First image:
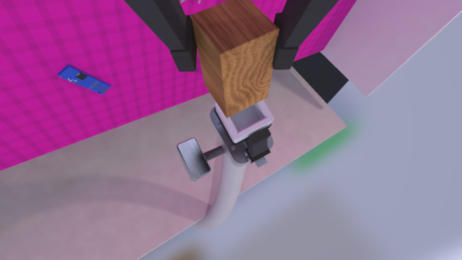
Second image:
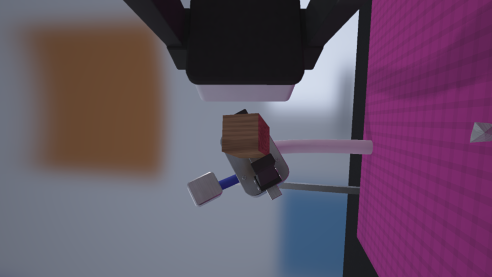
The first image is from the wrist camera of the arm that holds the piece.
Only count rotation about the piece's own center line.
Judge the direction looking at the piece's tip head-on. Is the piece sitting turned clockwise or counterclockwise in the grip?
Clockwise
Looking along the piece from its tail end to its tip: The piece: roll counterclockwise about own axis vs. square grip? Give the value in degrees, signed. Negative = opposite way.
29.3
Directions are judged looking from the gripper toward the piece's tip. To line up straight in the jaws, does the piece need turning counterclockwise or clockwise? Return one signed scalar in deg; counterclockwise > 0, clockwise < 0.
-29.3
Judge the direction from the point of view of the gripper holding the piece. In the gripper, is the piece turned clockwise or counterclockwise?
Counterclockwise
